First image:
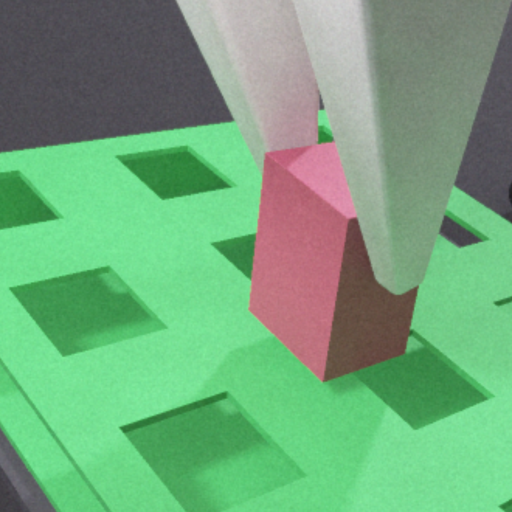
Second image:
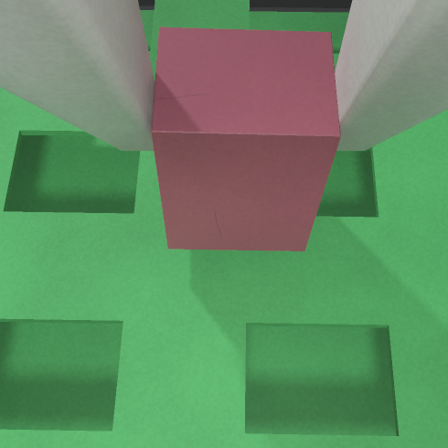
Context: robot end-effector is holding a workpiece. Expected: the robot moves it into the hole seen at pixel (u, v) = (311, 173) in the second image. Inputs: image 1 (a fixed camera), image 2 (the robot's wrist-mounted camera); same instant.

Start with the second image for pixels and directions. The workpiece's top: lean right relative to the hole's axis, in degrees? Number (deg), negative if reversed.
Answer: 2

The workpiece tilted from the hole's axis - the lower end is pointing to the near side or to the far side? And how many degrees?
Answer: near side, 1 deg

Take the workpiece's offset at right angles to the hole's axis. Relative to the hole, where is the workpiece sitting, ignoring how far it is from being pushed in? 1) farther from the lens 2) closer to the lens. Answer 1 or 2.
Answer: 2

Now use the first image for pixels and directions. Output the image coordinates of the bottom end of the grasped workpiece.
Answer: [326, 332]

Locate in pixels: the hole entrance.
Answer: [414, 376]

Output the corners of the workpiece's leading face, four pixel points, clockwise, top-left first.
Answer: [248, 310], [329, 288], [404, 354], [322, 383]

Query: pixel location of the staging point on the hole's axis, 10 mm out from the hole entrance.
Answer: [420, 337]

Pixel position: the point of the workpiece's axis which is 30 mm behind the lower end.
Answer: [345, 209]

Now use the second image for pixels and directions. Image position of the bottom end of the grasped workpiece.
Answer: [236, 206]

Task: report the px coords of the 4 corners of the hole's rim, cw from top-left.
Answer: [248, 133], [371, 135], [378, 217], [247, 215]

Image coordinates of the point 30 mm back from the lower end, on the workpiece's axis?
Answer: [243, 111]

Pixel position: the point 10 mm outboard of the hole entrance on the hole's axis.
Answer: [316, 147]

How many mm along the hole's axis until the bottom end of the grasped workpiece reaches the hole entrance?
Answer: 4.8 mm

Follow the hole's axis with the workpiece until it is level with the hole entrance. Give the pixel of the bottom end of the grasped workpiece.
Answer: [236, 217]

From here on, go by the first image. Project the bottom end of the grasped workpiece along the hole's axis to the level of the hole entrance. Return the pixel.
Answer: [324, 350]

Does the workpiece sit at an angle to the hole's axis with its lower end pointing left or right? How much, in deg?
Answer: left, 2 deg

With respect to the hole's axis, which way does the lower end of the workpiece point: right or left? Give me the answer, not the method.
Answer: left
